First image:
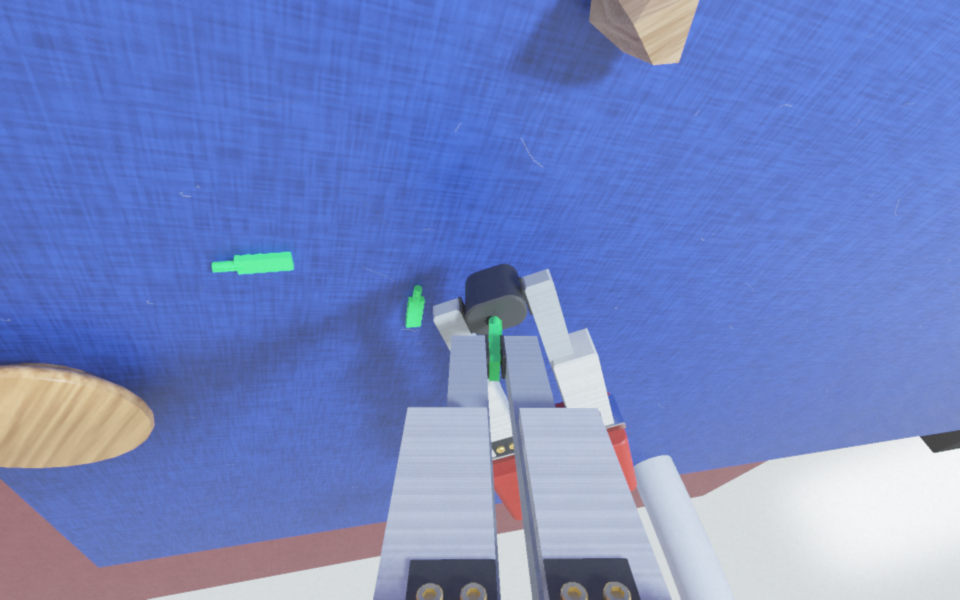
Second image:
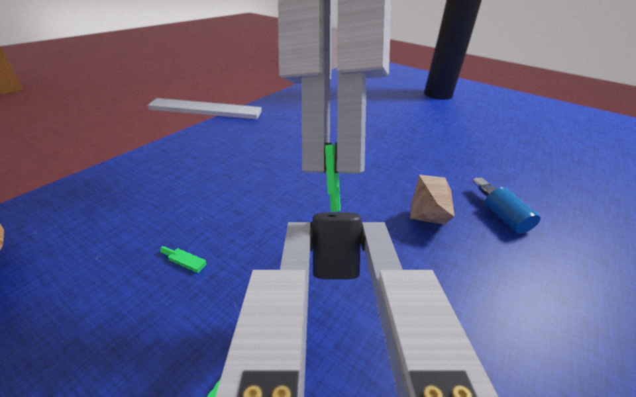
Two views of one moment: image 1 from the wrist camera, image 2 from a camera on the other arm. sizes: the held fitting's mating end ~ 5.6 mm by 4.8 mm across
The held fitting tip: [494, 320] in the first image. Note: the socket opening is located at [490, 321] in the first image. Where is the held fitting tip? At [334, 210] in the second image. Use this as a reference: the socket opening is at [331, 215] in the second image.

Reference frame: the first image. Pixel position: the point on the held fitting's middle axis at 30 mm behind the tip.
[494, 360]

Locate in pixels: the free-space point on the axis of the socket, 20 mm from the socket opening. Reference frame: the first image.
[493, 345]

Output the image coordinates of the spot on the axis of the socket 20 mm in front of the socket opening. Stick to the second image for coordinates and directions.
[331, 181]

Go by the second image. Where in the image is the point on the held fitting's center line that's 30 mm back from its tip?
[332, 158]

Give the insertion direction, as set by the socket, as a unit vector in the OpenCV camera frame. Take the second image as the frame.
[0.00, 0.98, 0.19]

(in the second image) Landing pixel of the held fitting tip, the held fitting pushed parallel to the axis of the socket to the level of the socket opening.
[334, 215]

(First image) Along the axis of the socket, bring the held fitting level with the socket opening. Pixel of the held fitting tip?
[493, 317]

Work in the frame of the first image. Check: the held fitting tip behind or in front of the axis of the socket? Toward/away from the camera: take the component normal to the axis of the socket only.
in front

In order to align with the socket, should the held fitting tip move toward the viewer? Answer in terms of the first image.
no

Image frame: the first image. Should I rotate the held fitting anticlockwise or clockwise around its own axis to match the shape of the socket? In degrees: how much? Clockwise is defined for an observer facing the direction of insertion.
anticlockwise, 20.1°

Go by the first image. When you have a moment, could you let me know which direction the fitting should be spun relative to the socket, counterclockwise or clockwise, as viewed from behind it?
Counterclockwise

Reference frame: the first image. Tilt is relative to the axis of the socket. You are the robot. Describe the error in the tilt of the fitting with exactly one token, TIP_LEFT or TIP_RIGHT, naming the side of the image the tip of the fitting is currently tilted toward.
TIP_RIGHT

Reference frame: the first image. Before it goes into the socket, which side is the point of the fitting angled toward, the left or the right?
It's angled toward the right.

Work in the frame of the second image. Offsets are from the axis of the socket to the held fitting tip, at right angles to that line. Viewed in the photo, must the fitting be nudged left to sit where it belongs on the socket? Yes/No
Yes

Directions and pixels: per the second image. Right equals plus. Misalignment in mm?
1.8 mm

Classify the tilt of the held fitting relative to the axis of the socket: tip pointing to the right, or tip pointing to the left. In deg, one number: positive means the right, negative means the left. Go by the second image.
3.4

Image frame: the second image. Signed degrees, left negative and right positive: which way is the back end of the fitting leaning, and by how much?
-3.4°

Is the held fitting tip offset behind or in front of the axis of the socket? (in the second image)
behind

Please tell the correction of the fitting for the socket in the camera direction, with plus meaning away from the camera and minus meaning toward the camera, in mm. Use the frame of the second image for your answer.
-1.2 mm
